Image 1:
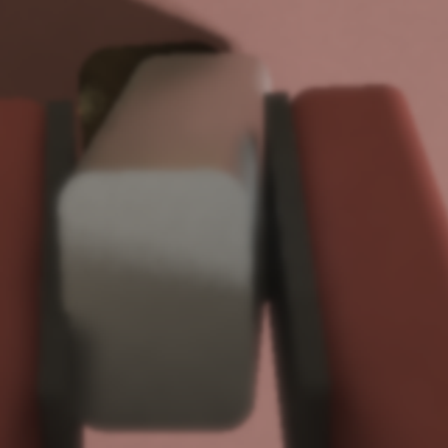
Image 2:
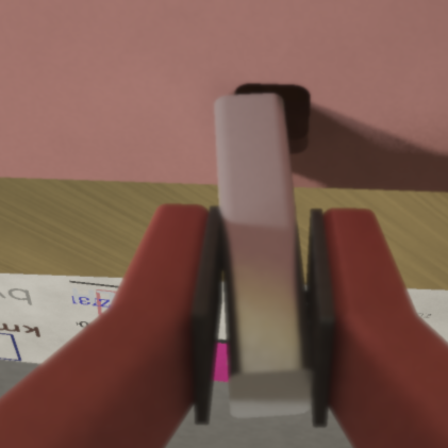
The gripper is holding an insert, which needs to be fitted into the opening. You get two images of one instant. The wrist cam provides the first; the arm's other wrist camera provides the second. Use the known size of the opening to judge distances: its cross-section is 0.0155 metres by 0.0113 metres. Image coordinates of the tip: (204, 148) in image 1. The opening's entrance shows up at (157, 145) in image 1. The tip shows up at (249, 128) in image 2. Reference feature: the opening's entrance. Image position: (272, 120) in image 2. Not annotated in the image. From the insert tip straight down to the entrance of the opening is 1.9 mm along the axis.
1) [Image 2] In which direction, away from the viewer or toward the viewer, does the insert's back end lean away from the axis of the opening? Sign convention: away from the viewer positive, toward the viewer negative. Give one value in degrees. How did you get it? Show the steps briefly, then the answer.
Tip at (249, 128)
30 mm back along its center line: (263, 303)
If it were straight, that would be at (234, 304)
The difference has a component of 1.5 px toward the viewer
At about 3.66 px/mm, that's 1.5 / 3.66 = 0.4 mm
Its back end leans asin(0.4 / 30) = 1° that way, so its tip points away from the viewer
=> -1

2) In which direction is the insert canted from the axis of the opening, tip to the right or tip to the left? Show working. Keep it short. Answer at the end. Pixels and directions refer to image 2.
Tip at (249, 128)
30 mm back along its center line: (263, 303)
If it were straight, that would be at (234, 304)
The difference has a component of 28.7 px to the right
At about 7.75 px/mm, that's 28.7 / 7.75 = 3.7 mm
Its back end leans asin(3.7 / 30) = 7° that way, so its tip points to the left
=> left

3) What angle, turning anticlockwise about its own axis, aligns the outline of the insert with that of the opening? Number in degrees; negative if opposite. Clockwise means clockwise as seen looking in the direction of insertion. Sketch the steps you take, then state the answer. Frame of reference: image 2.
Across its tip, its midline runs from (215, 129) to (282, 126)
Matched to the opening, that would run from (215, 130) to (282, 126)
So it's rolled about 1° clockwise
=> 1
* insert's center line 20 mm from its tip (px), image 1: (186, 208)
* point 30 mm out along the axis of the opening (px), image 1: (178, 233)
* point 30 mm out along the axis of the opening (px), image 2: (262, 293)
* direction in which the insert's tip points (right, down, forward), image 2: [-0.08, -0.84, 0.53]
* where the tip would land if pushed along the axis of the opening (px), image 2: (249, 119)
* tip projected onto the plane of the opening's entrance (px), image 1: (203, 144)
